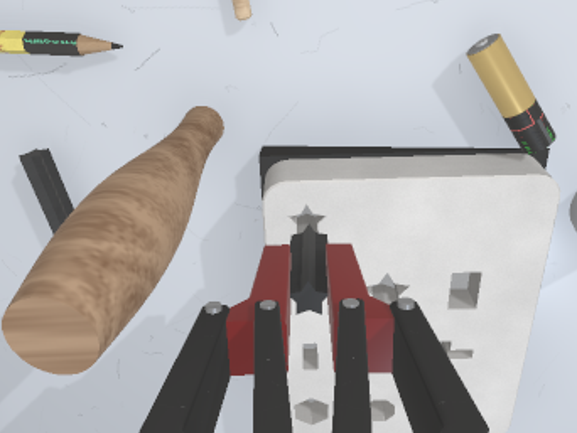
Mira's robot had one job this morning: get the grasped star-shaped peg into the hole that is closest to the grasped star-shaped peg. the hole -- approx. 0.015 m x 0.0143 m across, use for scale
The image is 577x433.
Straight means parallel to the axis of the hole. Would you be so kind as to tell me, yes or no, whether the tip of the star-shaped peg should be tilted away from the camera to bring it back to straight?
No

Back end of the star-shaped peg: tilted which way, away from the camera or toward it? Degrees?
Toward the camera, 2°
